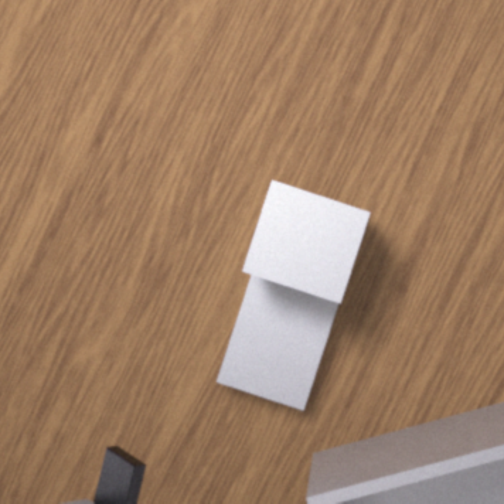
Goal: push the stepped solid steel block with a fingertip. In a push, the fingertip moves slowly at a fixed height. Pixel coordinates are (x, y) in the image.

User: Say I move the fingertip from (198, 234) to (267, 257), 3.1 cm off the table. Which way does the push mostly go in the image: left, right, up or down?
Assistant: right

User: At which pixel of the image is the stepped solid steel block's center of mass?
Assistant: (301, 267)

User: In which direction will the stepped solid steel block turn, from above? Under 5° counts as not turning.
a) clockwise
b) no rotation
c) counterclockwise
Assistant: b
